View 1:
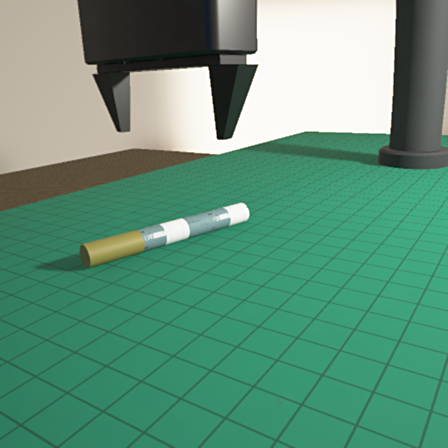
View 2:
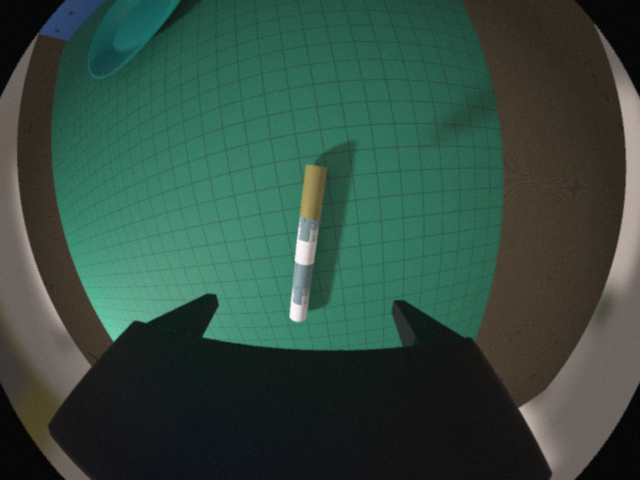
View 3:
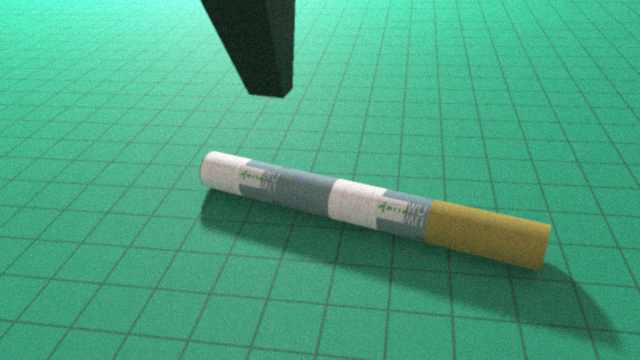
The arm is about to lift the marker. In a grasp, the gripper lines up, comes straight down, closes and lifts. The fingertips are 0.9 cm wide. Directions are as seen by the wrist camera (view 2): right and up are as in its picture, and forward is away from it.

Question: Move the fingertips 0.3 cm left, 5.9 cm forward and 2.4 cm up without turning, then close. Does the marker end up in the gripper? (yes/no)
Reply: no

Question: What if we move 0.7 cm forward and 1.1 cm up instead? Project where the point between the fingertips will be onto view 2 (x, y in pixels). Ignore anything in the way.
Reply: (303, 284)

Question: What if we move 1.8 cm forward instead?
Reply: (304, 297)

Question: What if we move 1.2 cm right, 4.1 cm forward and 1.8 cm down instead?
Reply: (322, 312)

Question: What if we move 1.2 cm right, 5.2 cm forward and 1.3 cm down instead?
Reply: (322, 302)
